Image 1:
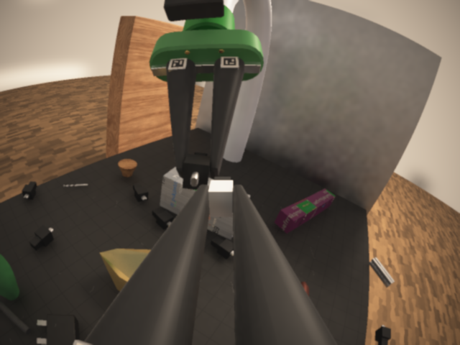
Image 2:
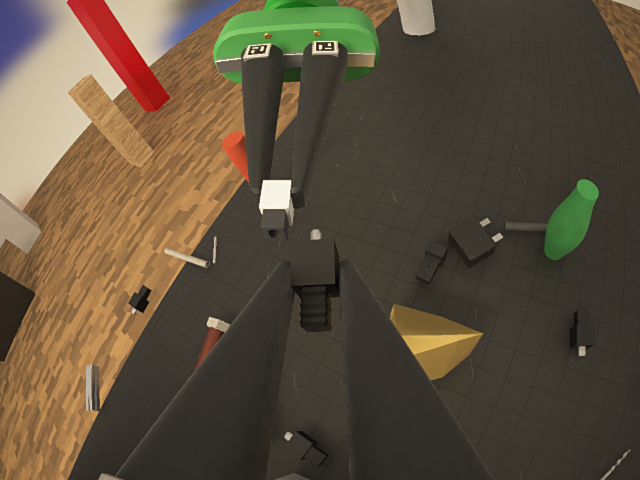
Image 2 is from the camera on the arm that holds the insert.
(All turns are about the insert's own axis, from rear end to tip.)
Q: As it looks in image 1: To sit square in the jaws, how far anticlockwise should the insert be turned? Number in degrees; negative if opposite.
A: 8
